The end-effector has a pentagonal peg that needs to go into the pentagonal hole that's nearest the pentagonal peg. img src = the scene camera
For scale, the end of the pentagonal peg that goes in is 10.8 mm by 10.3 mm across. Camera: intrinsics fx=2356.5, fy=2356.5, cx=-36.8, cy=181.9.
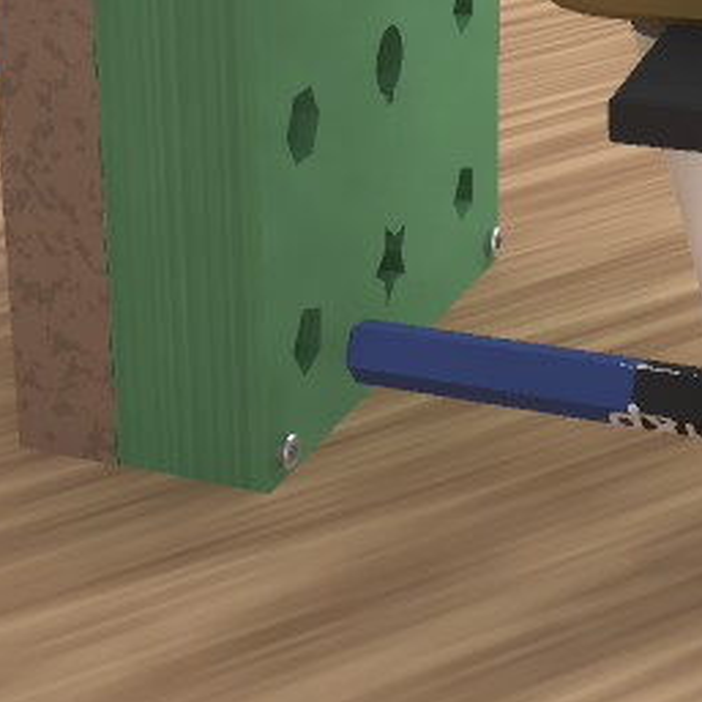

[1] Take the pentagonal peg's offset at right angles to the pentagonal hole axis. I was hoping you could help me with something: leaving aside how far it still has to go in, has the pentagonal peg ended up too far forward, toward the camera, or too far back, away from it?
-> forward
